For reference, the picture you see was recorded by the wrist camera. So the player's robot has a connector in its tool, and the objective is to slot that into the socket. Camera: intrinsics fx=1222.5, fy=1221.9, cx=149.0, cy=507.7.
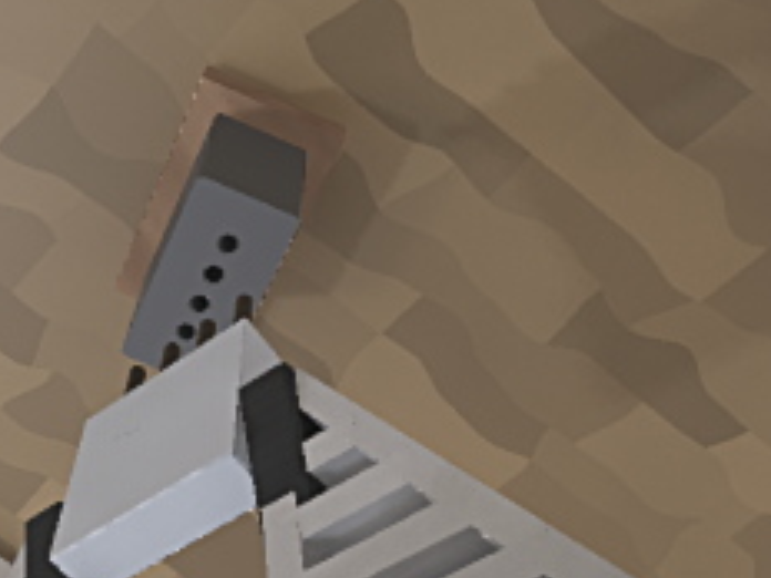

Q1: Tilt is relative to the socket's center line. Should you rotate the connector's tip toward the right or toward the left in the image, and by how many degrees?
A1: Toward the right, 2°
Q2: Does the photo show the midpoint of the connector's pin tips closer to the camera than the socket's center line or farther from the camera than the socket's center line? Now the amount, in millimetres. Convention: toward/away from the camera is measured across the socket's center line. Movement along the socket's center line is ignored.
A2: Closer, 12.1 mm
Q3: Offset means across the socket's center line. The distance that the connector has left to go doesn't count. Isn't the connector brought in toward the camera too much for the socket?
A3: Yes
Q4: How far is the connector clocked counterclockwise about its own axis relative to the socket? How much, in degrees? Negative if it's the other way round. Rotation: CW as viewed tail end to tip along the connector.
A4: -29
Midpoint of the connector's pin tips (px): [189, 338]
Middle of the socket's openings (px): [206, 290]
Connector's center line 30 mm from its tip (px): [163, 497]
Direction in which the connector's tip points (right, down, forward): [0.11, -0.60, 0.79]
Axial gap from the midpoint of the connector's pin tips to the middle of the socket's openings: 33.9 mm
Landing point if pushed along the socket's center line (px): [220, 210]
